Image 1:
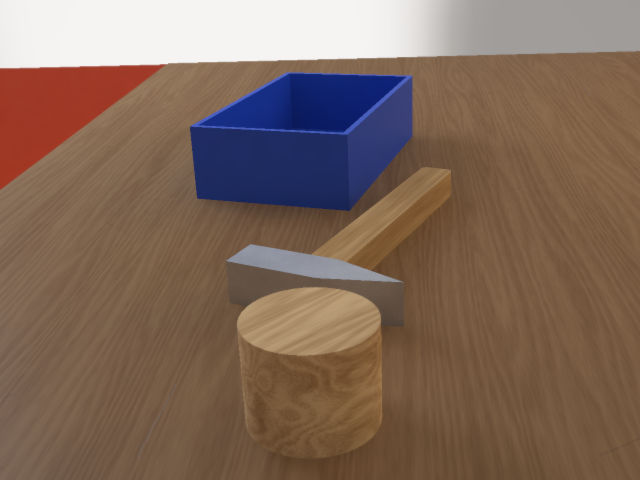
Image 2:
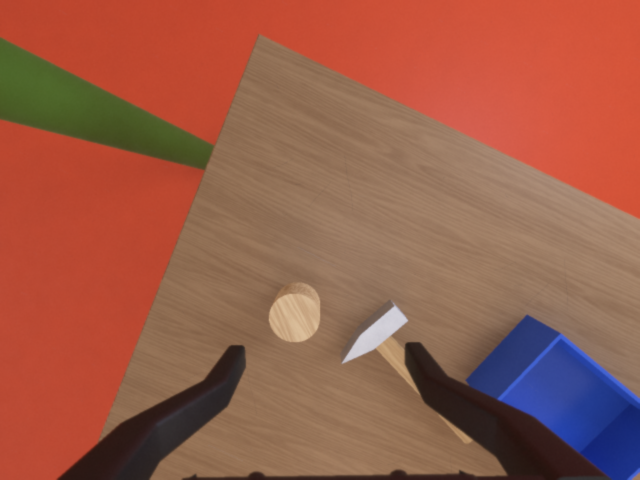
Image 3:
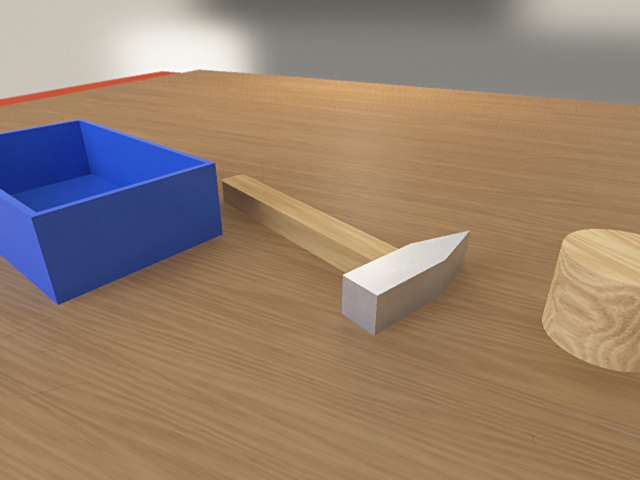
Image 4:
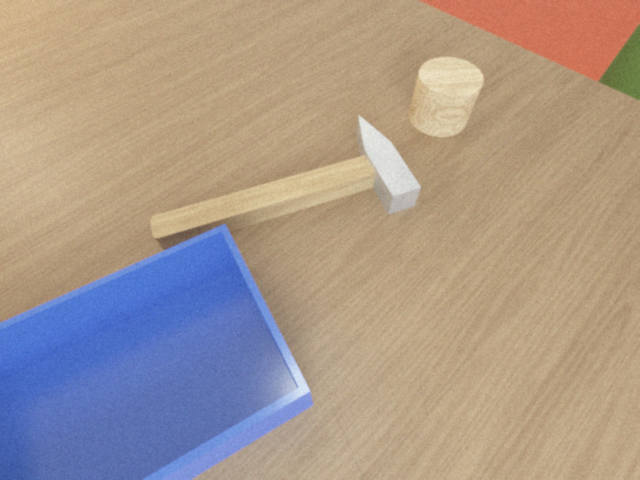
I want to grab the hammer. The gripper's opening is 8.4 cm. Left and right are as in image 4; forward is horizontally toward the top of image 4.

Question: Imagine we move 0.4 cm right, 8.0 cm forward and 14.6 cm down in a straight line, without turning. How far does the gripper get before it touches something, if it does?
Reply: All the way
